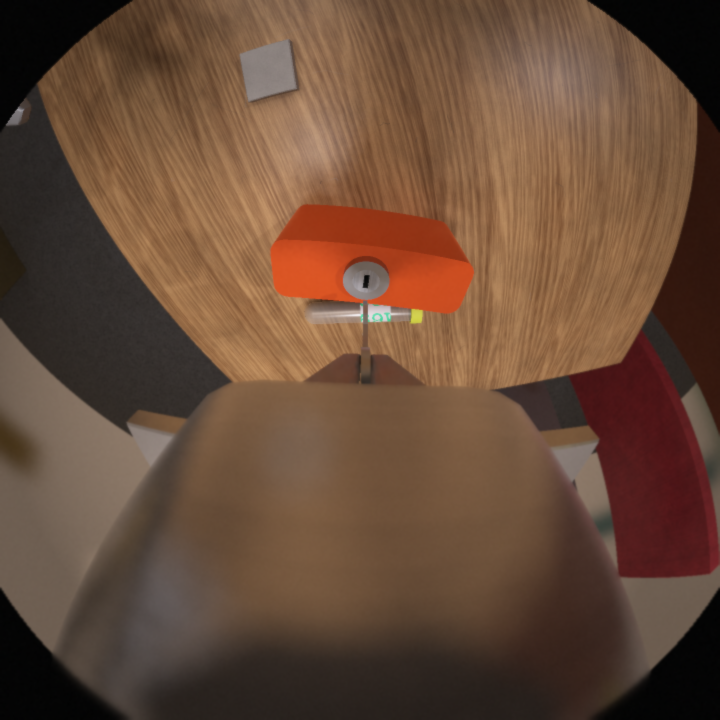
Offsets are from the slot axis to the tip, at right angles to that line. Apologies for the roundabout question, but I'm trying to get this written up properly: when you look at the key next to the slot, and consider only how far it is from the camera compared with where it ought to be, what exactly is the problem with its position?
It's too far from the camera
